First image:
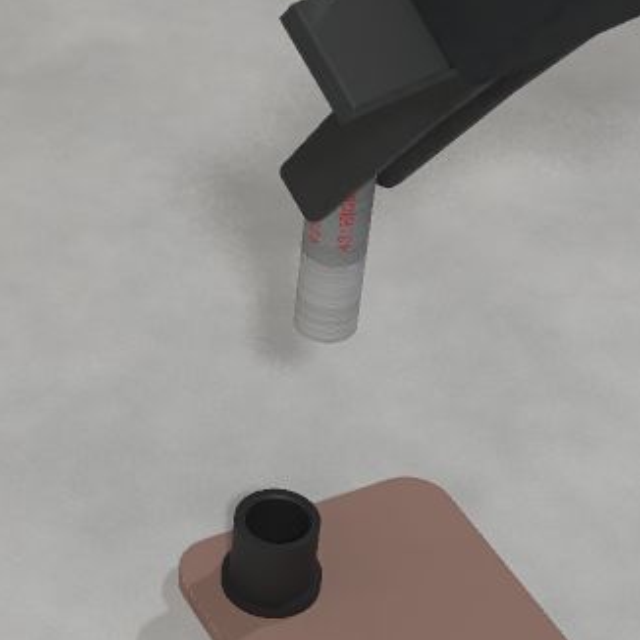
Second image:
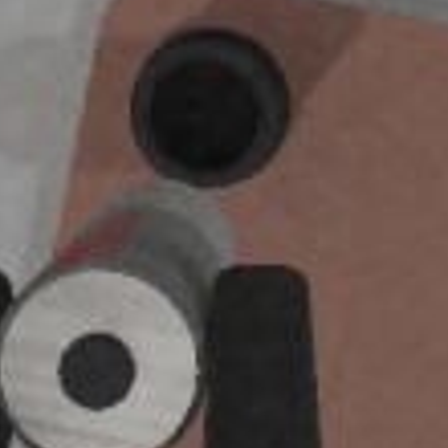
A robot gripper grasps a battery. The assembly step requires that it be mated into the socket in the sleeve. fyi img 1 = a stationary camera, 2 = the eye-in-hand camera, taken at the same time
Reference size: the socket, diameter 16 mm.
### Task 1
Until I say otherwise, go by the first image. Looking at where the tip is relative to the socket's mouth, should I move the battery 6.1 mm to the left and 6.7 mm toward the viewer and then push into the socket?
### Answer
No. That move goes the wrong way. Move the battery 6.1 mm to the left and 6.7 mm away from the viewer. Then slide it straight in.
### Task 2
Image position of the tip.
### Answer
(325, 323)
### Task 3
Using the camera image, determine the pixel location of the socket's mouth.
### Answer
(277, 518)
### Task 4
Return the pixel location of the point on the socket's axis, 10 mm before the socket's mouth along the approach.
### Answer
(280, 490)
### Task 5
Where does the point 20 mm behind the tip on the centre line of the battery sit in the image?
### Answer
(333, 253)
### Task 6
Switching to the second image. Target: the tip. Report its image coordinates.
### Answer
(162, 250)
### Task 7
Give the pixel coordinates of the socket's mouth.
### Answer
(204, 115)
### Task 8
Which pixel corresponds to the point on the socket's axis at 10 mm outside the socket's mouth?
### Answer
(200, 120)
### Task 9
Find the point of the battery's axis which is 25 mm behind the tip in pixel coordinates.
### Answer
(136, 297)
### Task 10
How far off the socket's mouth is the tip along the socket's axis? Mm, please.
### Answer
69.6 mm
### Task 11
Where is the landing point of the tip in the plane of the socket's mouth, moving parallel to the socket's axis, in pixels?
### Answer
(201, 177)
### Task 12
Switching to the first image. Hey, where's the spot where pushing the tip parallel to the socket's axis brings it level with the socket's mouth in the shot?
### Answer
(300, 540)
